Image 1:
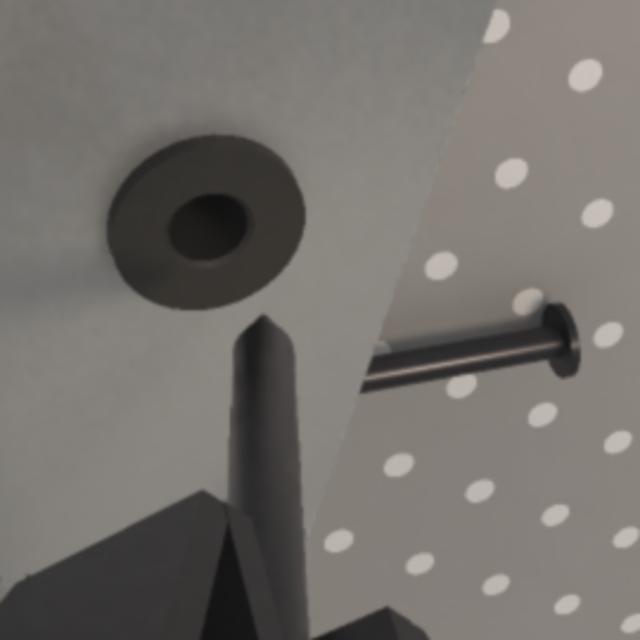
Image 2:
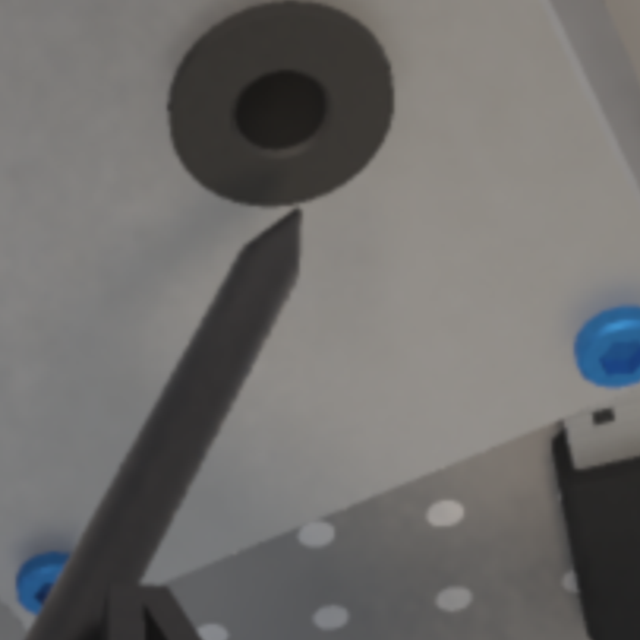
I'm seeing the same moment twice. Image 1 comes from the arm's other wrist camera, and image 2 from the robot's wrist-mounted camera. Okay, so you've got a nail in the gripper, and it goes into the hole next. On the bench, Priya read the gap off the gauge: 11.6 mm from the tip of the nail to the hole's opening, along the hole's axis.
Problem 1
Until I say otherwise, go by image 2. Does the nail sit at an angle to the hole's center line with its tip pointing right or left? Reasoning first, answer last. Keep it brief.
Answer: Tip at (297, 211)
30 mm back along its center line: (124, 533)
If it were straight, that would be at (341, 574)
The difference has a component of 209.5 px left
At about 19.32 px/mm, that's 209.5 / 19.32 = 10.8 mm
Its back end leans asin(10.8 / 30) = 21° that way, so its tip points right
Answer: right
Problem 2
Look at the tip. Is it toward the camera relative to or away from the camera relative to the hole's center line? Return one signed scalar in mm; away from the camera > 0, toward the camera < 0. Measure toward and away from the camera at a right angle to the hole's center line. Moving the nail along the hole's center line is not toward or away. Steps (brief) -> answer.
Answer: Image 2: tip at (297, 211), hole at (281, 114)
Image 1: tip at (263, 317), hole at (209, 231)
Let g be the gap along the axis, d the offset away from image 2's camera, and s the offset to the right in image 2
s ≈ 0.3 mm
In image 2 it looks 5.7 mm out along the axis: 0.58 g + 0.82 d = 5.7
In image 1 it looks 1.1 mm across the axis (right is positive): -0.78 d + 0.62 s = 1.1
Solving: g = 11.5 mm, d = -1.2 mm
Answer: -1.2
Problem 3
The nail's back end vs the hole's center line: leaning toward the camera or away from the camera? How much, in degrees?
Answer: toward, 6°
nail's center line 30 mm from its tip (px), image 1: (265, 550)
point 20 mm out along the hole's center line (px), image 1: (283, 412)
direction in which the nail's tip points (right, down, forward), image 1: [-0.04, -0.33, 0.94]
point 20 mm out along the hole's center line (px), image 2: (305, 319)
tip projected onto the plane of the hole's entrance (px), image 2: (284, 98)
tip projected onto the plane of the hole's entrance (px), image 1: (222, 220)
